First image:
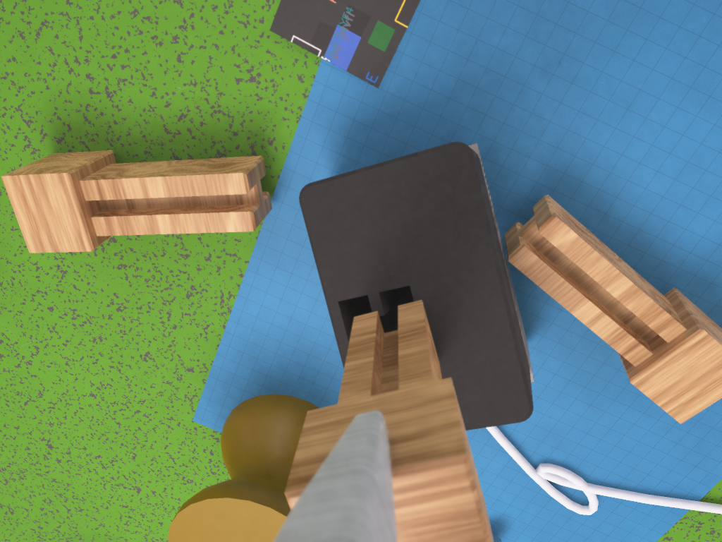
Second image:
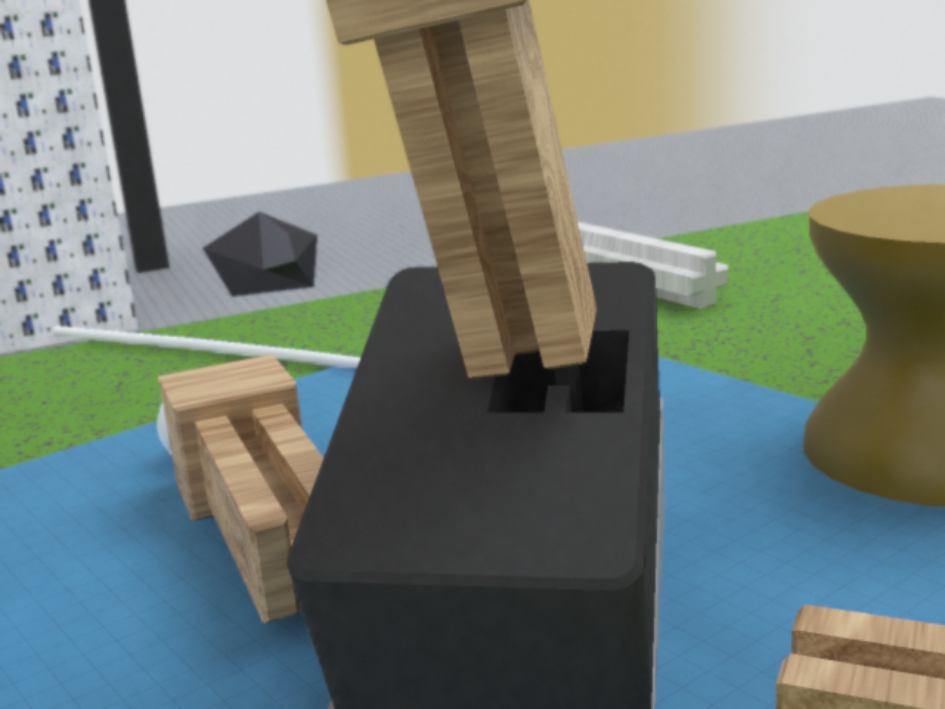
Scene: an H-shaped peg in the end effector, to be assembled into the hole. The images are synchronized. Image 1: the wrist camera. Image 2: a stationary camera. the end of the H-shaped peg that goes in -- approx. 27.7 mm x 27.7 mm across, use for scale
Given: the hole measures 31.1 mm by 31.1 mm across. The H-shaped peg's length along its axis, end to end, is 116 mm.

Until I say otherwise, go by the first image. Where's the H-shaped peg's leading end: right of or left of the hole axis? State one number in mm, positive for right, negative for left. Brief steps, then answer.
Tip at (396, 338), hole at (382, 330)
Gap along the axis ≈ 4.2 mm
Pushed straight in, it lands at (398, 336)
Its miss has a component of 16.3 px right
Scale that way ≈ 2.41 px/mm
Offset = 16.3 / 2.41 = 6.8 mm
Answer: 6.8
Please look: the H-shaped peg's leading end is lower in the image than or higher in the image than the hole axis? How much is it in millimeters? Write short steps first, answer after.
Tip at (396, 338), hole at (382, 330)
Gap along the axis ≈ 4.2 mm
Pushed straight in, it lands at (398, 336)
Its miss has a component of 5.0 px down in the image
Scale that way ≈ 2.38 px/mm
Offset = 5.0 / 2.38 = 2.1 mm
Answer: Lower, 2.1 mm
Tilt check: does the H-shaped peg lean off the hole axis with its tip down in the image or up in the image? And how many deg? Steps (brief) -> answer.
Tip at (396, 338)
50 mm back along its center line: (397, 399)
If it were straight, that would be at (367, 379)
The difference has a component of 19.8 px down in the image
At about 3.0 px/mm, that's 19.8 / 3.0 = 6.6 mm
Its rear end leans asin(6.6 / 50) = 8° that way, so its tip points up in the image
Answer: Up, 8°
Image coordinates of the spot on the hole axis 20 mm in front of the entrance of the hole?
(371, 343)
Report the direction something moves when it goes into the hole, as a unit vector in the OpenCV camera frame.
[0.24, -0.15, 0.96]
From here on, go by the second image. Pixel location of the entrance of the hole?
(560, 370)
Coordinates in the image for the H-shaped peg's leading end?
(535, 346)
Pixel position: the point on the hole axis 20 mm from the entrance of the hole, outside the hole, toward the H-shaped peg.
(553, 301)
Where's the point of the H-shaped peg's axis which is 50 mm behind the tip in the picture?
(486, 146)
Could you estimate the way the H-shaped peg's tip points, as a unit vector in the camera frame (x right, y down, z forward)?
[0.24, 0.88, 0.42]
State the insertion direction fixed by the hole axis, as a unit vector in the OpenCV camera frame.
[0.13, 0.79, 0.60]
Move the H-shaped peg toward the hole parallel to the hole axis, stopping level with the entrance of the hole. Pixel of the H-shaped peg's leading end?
(537, 360)
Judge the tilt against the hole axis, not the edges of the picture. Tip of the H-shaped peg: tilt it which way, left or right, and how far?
7° to the left
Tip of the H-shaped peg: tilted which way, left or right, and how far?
7° to the right
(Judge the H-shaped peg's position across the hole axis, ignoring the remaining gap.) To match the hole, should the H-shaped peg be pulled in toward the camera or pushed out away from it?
Pulled in
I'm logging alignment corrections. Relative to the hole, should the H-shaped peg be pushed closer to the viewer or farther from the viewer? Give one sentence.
It should be pushed closer to the viewer.
